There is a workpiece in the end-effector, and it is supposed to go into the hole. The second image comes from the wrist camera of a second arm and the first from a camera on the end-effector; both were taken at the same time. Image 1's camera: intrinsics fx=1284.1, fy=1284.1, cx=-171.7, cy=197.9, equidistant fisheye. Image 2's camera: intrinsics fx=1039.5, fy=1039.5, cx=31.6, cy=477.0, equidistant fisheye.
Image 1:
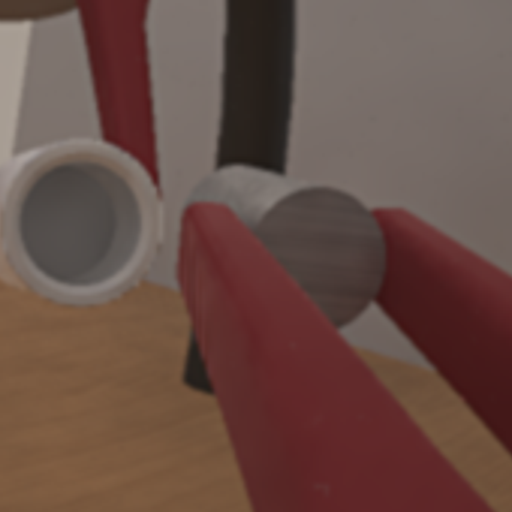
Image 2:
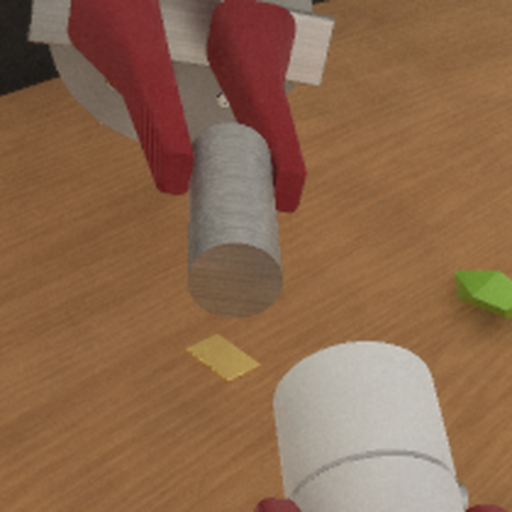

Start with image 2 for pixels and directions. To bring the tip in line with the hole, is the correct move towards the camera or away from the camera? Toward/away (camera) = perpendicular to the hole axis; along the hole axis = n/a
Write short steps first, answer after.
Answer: Tip at (235,281), hole at (353,395)
Gap along the axis ≈ 21.1 mm
Pushed straight in, it lands at (247,381)
Its miss has a component of 30.1 px towards the camera
Scale that way ≈ 4.25 px/mm
Offset = 30.1 / 4.25 = 7.1 mm
Final answer: Away
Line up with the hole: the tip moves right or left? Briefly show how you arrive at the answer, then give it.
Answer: Tip at (235,281), hole at (353,395)
Gap along the axis ≈ 21.1 mm
Pushed straight in, it lands at (247,381)
Its miss has a component of 102.0 px left
Scale that way ≈ 6.63 px/mm
Offset = 102.0 / 6.63 = 15.4 mm
Final answer: Right
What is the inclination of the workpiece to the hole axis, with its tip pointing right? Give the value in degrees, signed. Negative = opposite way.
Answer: -3
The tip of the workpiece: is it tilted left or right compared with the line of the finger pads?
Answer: Left
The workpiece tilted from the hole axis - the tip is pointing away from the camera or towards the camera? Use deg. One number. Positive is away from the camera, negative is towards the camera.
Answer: -7
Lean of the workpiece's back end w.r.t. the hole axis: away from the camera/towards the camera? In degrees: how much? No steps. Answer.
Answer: Away, 7°
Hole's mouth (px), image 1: (82,223)
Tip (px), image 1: (236,223)
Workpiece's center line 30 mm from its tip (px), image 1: (295,250)
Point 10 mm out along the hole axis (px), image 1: (97,224)
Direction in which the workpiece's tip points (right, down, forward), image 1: [0.09, -0.08, 0.99]
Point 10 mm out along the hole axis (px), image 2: (343,346)
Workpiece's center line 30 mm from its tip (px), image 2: (230,182)
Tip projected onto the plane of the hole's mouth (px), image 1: (192,222)
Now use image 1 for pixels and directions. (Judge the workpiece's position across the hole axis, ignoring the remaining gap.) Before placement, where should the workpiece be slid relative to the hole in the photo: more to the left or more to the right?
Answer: It should be slid more to the left.
